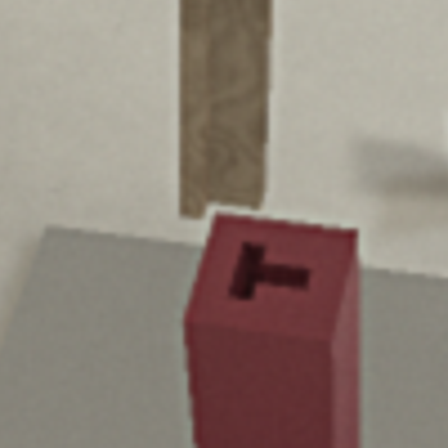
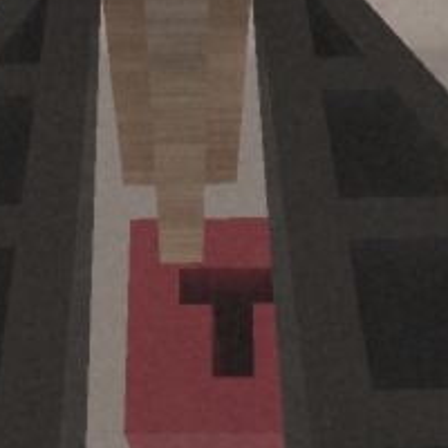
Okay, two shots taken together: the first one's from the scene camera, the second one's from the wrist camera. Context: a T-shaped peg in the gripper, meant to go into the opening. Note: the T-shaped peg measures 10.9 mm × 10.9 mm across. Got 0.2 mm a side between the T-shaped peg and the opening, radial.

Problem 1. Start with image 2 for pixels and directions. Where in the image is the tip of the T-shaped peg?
(180, 207)
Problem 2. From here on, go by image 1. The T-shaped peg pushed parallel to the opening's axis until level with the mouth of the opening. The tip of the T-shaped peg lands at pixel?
(231, 290)
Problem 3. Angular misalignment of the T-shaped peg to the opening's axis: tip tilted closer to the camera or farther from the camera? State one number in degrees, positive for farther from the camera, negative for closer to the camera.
-2.7
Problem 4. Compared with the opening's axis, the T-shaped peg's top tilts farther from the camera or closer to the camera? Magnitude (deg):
2.7° farther
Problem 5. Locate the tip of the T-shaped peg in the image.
(224, 198)
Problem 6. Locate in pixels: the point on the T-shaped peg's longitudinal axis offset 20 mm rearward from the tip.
(227, 90)
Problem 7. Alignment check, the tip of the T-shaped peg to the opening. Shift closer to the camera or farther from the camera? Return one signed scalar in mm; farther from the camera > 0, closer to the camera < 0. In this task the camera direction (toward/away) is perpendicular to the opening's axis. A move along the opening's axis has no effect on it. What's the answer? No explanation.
3
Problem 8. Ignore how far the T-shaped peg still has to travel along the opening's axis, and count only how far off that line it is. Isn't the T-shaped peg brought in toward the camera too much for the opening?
Yes
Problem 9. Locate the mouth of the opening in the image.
(271, 274)
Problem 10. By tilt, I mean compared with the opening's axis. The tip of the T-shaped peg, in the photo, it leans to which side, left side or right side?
left
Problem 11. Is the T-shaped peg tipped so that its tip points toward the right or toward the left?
Its tip points toward the left.
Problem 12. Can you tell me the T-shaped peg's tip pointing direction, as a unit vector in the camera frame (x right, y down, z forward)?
[0.04, 0.72, 0.70]
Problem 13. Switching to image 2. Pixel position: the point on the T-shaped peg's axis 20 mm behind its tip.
(179, 137)
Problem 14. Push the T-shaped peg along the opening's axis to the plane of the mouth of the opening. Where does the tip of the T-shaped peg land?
(193, 271)
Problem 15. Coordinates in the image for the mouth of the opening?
(232, 321)
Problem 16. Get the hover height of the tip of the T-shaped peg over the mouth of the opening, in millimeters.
20
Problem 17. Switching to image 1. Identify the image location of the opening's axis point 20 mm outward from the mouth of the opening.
(267, 180)
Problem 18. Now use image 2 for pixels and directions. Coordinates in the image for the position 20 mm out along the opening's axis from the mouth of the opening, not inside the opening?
(223, 259)
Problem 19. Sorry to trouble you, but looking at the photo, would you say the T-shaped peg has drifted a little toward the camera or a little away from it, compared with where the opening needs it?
away
